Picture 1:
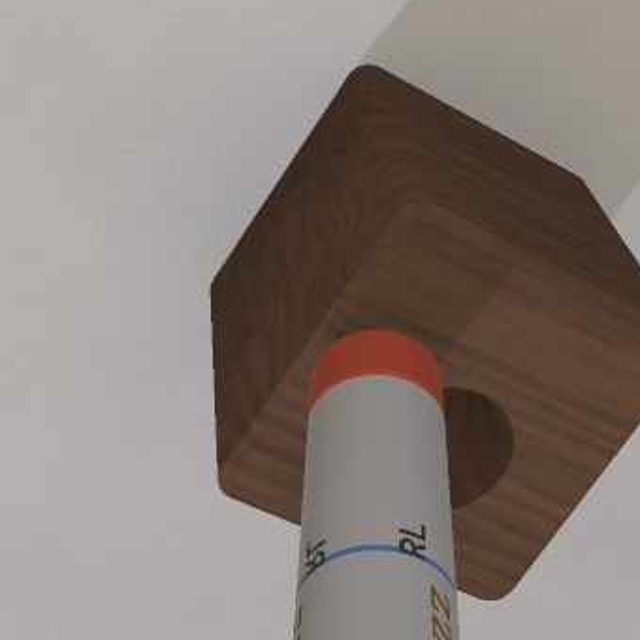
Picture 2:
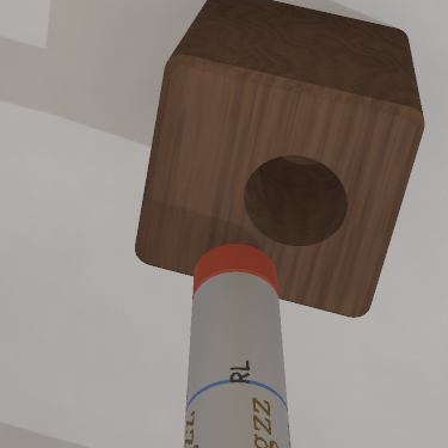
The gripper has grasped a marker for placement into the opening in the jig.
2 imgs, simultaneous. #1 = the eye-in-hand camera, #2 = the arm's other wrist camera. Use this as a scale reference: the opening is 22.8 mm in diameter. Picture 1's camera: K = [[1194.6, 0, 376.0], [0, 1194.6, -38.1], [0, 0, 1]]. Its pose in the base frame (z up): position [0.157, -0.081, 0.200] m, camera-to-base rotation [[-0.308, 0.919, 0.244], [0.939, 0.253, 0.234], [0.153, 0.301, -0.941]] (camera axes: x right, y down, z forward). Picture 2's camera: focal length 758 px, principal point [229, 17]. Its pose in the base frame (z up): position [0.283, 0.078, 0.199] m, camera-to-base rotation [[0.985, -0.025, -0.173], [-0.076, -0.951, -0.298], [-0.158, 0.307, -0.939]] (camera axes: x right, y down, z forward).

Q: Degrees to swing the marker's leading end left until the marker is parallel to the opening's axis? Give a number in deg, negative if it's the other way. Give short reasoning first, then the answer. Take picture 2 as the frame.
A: Leading end at [235, 273]
30 mm back along its center line: [236, 387]
If it were straight, that would be at [211, 374]
The difference has a component of 27.4 px right
At about 5.38 px/mm, that's 27.4 / 5.38 = 5.1 mm
Its rear end leans asin(5.1 / 30) = 10° that way, so its leading end points left
Answer: -10
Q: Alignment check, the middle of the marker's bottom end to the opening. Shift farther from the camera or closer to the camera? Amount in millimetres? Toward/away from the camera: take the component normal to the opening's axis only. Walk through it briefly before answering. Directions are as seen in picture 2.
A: Picture 2: leading end at [235, 273], opening at [295, 201]
Picture 1: leading end at [376, 376], opening at [441, 451]
Let g be the gap along the axis, d the offset away from picture 2's camera, and s the offset to the right in picture 2
s ≈ -9.9 mm
In picture 2 it looks 17.6 mm out along the axis: 0.53 g + 0.85 d + 0.05 s = 17.6
In picture 1 it looks -12.1 mm out along the axis: 0.66 g - 0.54 d + 0.52 s = -12.1
Solving: g = 4.6 mm, d = 18.4 mm
Answer: closer, 18.4 mm
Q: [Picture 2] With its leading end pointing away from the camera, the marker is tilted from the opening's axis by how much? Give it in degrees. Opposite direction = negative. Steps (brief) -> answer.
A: Leading end at [235, 273]
30 mm back along its center line: [236, 387]
If it were straight, that would be at [211, 374]
The difference has a component of 9.5 px farther from the camera
At about 4.22 px/mm, that's 9.5 / 4.22 = 2.3 mm
Its rear end leans asin(2.3 / 30) = 4° that way, so its leading end points closer to the camera
Answer: -4
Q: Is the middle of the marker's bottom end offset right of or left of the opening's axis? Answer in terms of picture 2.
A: left
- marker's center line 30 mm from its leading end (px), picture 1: [376, 557]
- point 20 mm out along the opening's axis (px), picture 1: [471, 552]
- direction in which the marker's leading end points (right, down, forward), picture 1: [0.00, -0.40, 0.91]
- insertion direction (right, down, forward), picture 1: [-0.15, -0.30, 0.94]
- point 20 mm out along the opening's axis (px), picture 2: [287, 256]
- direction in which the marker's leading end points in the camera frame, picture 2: [0.00, -0.40, 0.91]
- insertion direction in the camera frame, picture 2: [0.16, -0.31, 0.94]
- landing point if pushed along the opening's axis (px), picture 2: [238, 261]
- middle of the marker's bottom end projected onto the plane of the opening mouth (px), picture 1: [371, 357]
